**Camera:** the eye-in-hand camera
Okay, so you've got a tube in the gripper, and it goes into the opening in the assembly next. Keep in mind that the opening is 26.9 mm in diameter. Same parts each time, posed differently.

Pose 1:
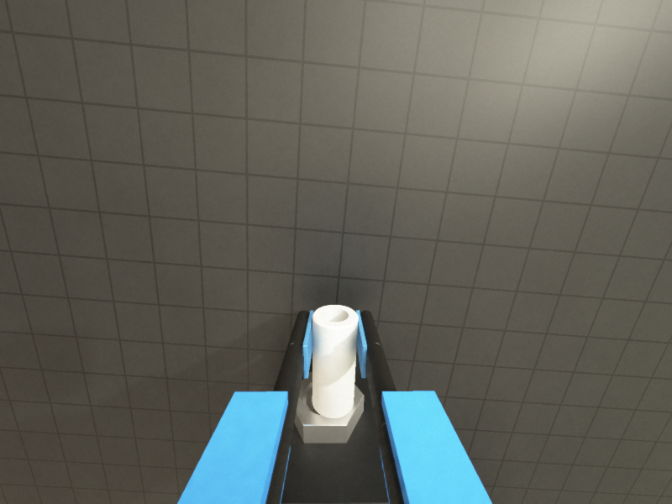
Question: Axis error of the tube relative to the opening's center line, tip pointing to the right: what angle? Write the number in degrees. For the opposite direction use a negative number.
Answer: -1
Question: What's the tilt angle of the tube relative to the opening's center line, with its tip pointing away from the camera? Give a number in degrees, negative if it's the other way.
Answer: 0
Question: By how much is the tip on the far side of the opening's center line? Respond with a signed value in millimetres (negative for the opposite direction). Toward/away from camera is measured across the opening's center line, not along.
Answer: -5

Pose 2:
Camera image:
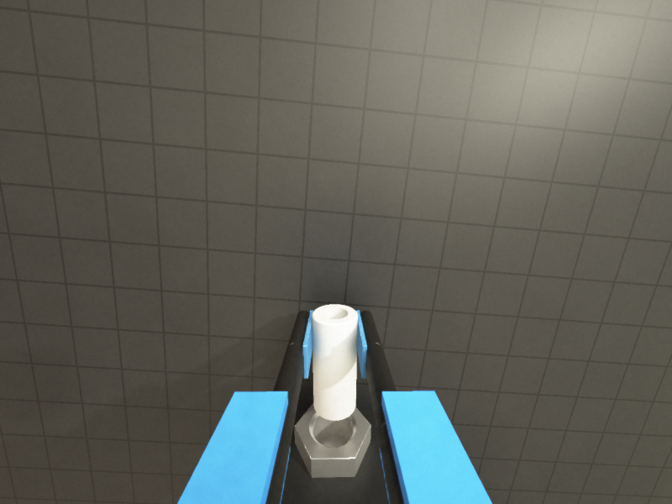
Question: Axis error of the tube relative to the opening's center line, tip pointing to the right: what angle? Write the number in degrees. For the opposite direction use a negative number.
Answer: 0
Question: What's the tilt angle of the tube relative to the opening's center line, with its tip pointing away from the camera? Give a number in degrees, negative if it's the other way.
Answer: 0
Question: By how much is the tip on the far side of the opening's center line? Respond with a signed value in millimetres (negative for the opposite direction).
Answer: -2

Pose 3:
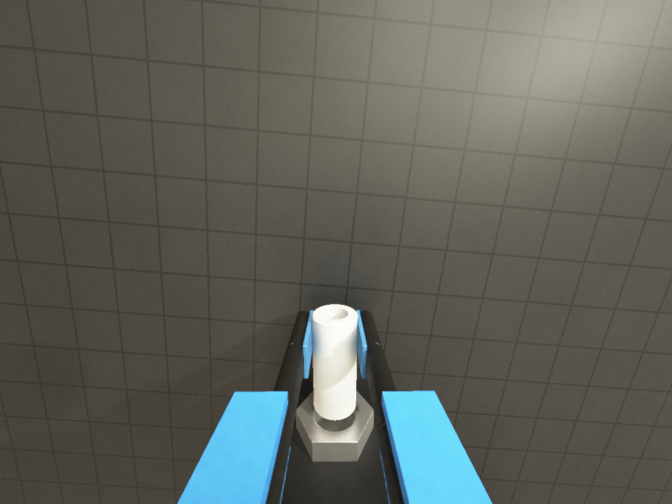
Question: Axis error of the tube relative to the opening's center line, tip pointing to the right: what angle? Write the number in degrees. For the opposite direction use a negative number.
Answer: 0
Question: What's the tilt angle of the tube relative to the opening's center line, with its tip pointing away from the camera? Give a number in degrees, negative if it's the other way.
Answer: 0
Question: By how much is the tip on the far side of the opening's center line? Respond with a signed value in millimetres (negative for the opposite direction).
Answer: 0
